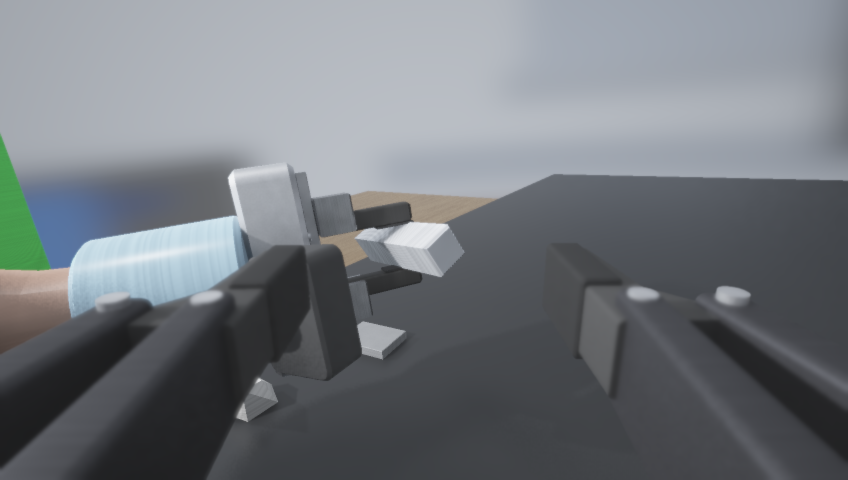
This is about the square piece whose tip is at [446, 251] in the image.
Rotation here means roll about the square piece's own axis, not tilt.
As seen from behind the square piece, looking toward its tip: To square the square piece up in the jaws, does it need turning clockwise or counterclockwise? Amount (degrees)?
Counterclockwise, 26 degrees

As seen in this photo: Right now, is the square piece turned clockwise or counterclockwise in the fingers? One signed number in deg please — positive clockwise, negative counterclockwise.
-26

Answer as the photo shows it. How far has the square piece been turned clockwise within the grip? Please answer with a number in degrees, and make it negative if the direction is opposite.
-26

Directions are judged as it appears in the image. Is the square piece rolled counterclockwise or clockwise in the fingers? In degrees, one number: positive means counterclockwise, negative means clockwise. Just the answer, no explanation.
26
